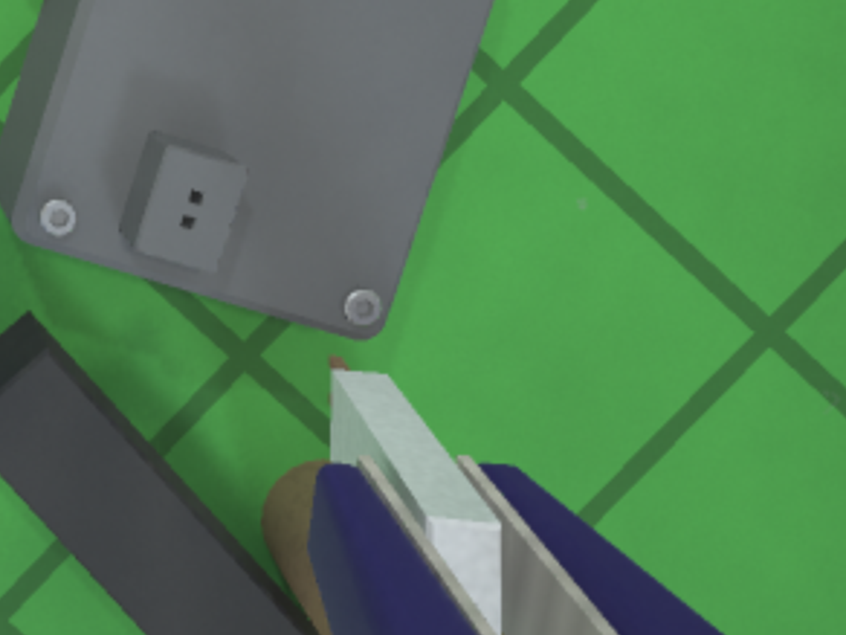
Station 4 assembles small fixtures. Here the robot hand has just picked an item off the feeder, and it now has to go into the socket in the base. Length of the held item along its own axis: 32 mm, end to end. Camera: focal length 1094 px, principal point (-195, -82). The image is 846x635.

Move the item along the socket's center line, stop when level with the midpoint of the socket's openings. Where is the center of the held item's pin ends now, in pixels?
(183, 230)
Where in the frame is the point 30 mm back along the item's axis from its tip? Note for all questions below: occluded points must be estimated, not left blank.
(451, 562)
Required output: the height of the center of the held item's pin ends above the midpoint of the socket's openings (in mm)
41.3 mm
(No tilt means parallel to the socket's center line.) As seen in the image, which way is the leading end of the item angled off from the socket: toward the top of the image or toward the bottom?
bottom
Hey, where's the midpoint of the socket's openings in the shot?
(192, 210)
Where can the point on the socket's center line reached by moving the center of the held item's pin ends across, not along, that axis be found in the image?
(347, 351)
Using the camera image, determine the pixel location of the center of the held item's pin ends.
(334, 379)
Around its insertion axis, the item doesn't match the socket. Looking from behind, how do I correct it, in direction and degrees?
Clockwise by 16.7°
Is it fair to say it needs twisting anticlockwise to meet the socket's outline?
No
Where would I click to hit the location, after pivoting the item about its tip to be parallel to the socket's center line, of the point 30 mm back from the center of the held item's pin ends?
(550, 592)
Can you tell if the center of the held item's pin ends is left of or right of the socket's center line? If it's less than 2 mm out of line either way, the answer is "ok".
ok
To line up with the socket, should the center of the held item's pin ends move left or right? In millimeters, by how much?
right, 1.1 mm
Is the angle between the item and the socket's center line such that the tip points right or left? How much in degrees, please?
right, 12.1°
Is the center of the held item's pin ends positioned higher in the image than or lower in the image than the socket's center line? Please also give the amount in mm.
lower, 2.8 mm
